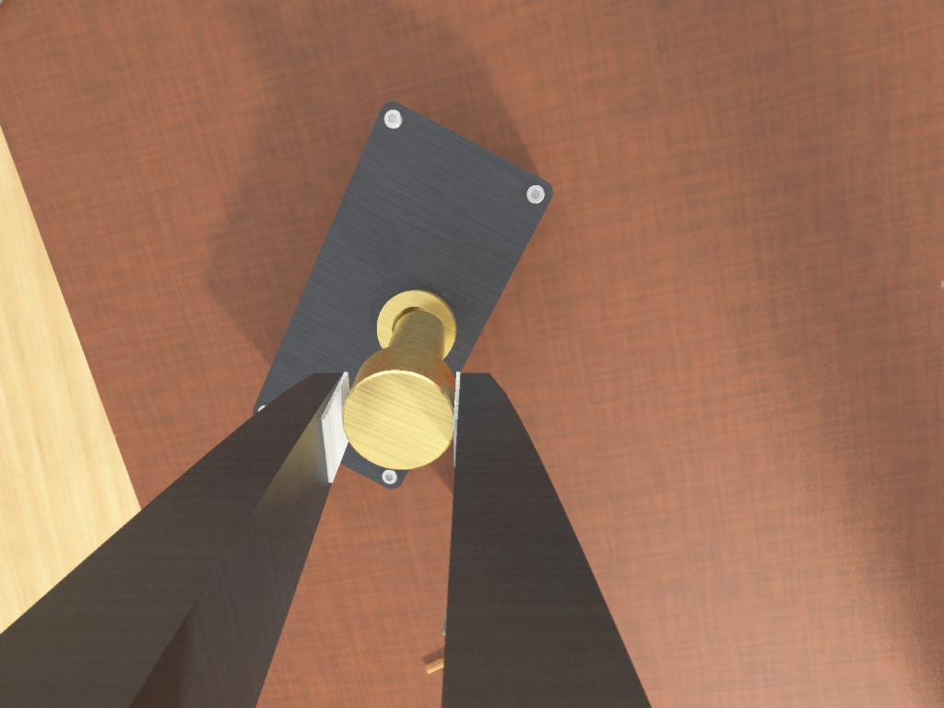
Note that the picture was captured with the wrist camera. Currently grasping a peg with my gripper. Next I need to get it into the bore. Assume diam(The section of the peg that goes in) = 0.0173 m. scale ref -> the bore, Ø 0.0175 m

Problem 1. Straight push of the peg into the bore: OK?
Not yet. Swing the peg's back end 6° left and 10° up in the image, pivoting on its tip. Move the peg 0.005 m left and 0.002 m down in the image. Then slide it straight in.
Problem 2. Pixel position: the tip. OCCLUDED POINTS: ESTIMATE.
[420, 333]
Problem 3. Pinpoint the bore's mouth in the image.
[415, 330]
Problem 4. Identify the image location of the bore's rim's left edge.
[391, 330]
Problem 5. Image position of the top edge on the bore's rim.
[415, 306]
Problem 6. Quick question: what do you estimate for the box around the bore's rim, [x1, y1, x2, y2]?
[391, 306, 439, 354]
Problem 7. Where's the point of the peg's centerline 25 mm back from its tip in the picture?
[413, 363]
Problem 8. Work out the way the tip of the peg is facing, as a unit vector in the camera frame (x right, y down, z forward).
[0.00, -0.38, 0.92]
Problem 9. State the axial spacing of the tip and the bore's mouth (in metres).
0.014
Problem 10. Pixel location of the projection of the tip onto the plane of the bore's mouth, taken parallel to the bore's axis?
[428, 325]
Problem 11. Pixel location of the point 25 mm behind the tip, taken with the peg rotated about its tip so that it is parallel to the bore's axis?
[404, 349]
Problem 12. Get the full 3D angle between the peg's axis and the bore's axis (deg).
11
